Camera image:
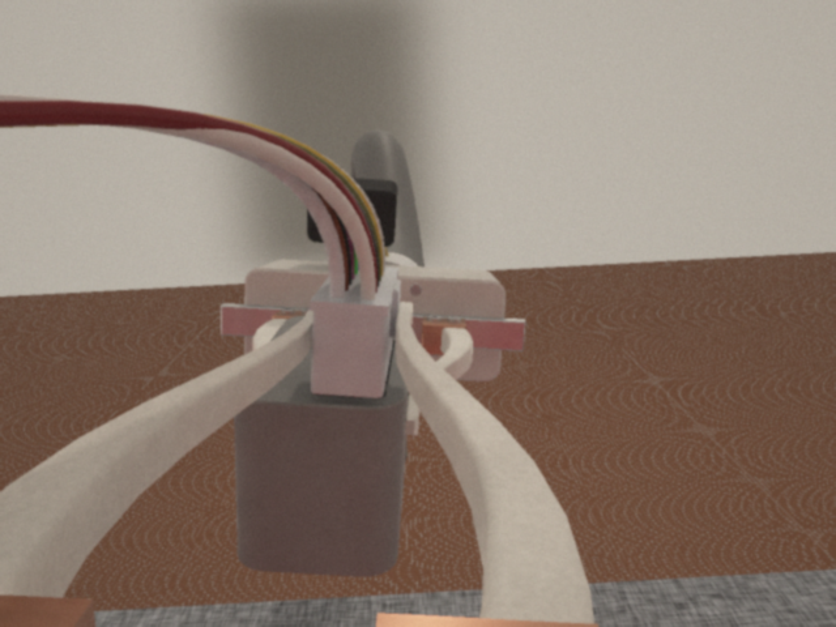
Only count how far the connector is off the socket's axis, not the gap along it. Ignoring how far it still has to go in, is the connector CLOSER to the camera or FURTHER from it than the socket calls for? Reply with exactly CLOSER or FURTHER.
CLOSER

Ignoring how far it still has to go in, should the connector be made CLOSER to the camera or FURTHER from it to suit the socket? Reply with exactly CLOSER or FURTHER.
FURTHER
